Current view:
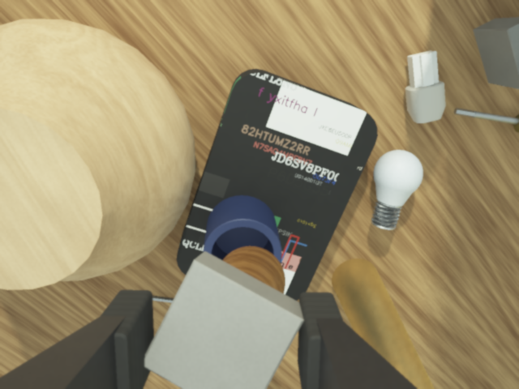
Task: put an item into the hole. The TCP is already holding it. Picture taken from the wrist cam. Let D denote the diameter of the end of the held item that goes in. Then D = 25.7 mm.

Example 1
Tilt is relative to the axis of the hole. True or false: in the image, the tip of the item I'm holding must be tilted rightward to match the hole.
False
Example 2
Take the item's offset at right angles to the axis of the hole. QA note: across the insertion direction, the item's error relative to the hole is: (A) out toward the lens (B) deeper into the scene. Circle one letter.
A
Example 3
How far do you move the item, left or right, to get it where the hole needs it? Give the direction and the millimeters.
2.8 mm left
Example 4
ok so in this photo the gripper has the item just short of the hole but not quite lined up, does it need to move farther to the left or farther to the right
farther to the left
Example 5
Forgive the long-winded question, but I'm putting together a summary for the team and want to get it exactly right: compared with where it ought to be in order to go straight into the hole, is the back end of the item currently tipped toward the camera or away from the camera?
Toward
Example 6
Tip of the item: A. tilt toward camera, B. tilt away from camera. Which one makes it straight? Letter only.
A
